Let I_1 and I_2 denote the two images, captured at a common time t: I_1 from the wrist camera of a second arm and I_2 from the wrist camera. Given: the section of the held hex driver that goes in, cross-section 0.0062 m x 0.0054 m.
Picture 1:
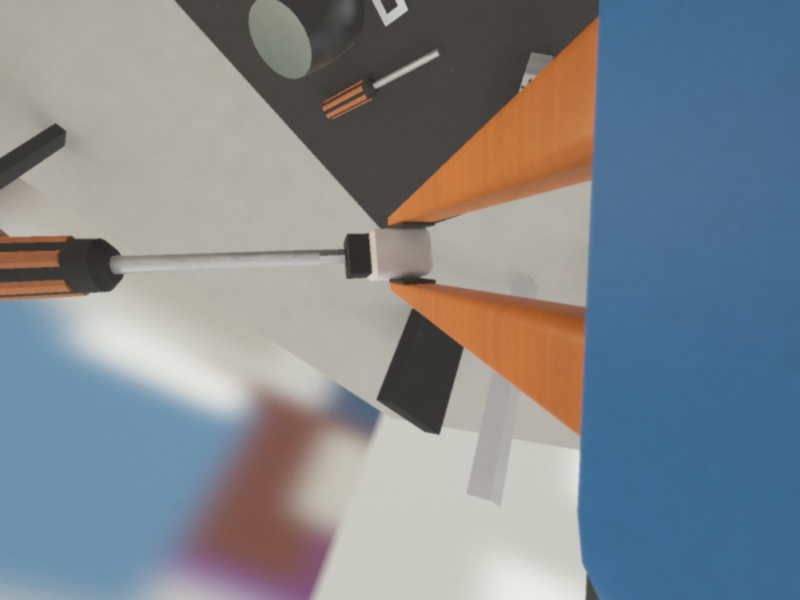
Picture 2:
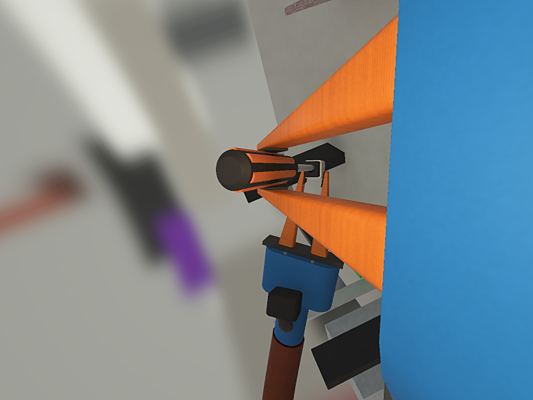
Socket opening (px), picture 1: [346, 257]
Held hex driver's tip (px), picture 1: [345, 256]
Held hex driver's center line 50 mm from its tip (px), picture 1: [204, 261]
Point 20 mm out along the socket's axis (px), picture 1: [293, 259]
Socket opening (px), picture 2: [310, 169]
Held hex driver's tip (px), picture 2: [311, 167]
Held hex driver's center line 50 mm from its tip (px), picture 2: [298, 168]
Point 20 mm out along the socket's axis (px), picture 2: [306, 169]
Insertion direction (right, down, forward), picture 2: [0.41, -0.12, 0.90]
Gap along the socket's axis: 0 mm
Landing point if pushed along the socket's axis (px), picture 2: [311, 167]
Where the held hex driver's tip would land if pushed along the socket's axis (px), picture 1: [345, 256]
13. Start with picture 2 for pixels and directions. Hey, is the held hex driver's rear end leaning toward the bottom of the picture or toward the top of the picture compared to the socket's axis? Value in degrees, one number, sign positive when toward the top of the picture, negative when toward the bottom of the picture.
-1
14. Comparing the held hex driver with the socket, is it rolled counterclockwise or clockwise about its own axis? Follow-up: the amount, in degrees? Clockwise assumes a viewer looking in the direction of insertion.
Unclear from this view: somewhere between 31° clockwise and 9° counterclockwise. A closer look or another angle would help.
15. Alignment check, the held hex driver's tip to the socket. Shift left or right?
Left
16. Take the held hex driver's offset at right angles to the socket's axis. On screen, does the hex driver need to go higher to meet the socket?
No
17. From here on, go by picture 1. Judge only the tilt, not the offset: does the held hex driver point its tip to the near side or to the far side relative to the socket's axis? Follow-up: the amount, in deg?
Far side, 1°
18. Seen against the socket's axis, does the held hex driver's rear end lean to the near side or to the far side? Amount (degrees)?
Near side, 1°
